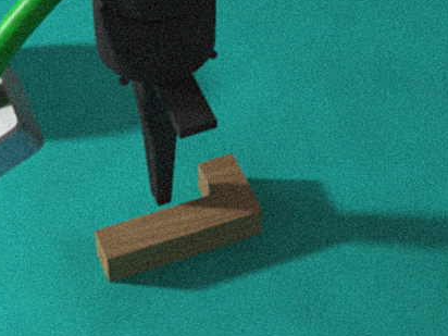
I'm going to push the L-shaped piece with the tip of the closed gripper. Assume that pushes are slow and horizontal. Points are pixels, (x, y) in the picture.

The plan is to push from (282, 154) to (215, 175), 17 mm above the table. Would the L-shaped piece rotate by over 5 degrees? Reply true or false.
true

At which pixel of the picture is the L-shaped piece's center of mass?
(187, 222)

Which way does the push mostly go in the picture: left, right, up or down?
left
